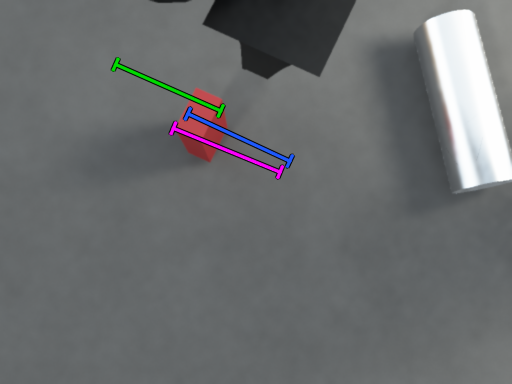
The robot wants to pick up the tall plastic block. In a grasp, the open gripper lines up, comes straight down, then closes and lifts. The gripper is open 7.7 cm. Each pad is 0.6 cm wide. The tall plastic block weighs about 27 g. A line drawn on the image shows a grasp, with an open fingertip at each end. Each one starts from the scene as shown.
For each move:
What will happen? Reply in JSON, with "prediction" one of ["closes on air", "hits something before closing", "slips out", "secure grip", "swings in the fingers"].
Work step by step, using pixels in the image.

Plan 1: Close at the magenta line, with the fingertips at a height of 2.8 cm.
Open fingertips: (173, 128) and (280, 172)
Way in: clear.
The fingers overlap it by 3.3 cm from their tips.
Width at the pads: 2.3 cm
Once gripped, the pads press on it about 5° from head-on.
Weight: about 27 g
Center of mass: (203, 128), 0.7 cm horizontally from the middle of where it's gripped
The pads can hold that.
Answer: {"prediction": "secure grip"}

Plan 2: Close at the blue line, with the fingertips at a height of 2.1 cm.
Open fingertips: (187, 113) and (289, 161)
Way in: clear.
The fingers overlap it by 3.9 cm from their tips.
Width at the pads: 2.0 cm
Once gripped, the pads press on it head-on.
Weight: about 27 g
Center of mass: (203, 128), 0.7 cm horizontally from the middle of where it's gripped
The pads can hold that.
Answer: {"prediction": "secure grip"}
